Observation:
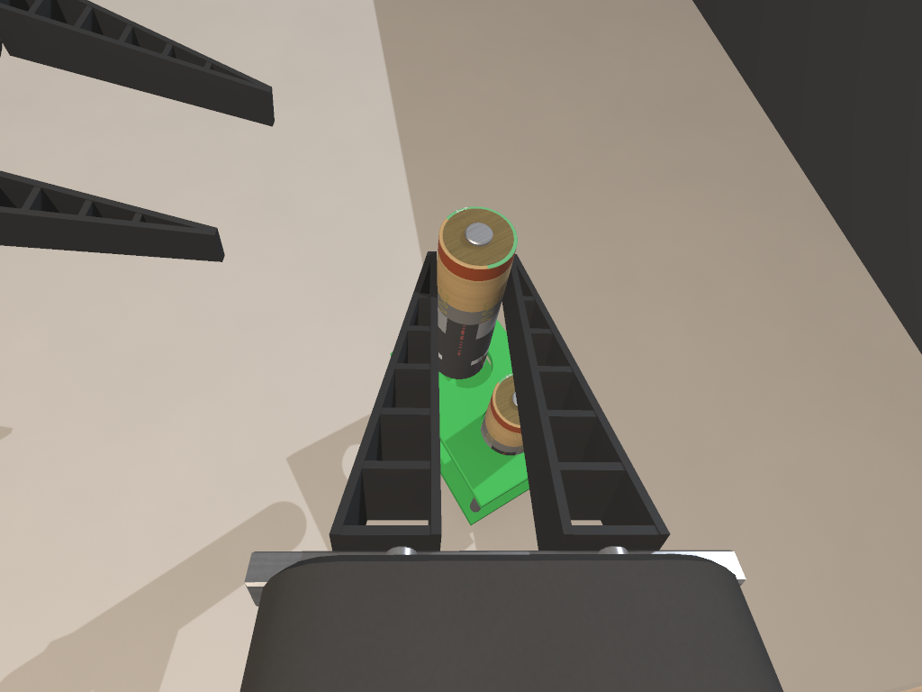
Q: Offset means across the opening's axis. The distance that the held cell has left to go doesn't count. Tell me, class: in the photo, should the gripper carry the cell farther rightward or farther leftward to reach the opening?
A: It should carry it farther rightward.
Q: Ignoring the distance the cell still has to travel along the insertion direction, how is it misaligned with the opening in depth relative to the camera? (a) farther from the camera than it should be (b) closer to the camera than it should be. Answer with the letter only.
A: b
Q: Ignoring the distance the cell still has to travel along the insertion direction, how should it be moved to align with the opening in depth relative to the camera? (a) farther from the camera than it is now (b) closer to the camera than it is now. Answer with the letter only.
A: a
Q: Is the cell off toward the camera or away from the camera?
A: toward the camera
